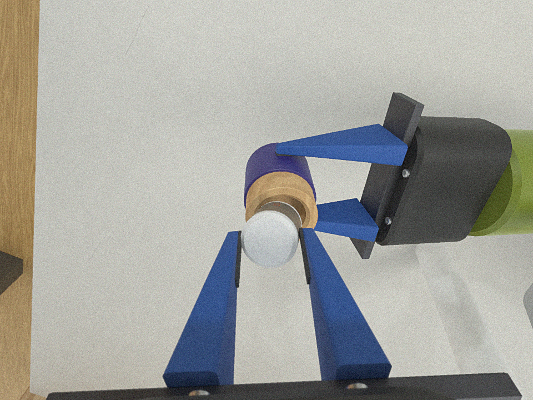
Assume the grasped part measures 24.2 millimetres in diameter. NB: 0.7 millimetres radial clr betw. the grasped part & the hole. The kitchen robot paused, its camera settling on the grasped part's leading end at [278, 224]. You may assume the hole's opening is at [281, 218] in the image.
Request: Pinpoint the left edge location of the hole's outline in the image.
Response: [257, 220]
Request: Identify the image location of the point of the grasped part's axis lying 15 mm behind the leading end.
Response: [273, 232]
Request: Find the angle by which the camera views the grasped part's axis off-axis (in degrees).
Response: 17
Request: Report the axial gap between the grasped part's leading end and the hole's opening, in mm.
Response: 4.6
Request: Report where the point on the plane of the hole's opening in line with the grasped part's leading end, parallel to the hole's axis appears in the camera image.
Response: [277, 218]
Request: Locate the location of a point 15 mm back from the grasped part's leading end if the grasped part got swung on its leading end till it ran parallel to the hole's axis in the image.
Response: [279, 244]
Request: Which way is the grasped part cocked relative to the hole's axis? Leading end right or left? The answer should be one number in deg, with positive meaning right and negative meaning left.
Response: 9
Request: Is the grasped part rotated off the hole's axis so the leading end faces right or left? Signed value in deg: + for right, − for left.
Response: 9
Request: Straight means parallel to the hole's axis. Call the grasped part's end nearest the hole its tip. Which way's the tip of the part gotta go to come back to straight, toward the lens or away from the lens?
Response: Toward
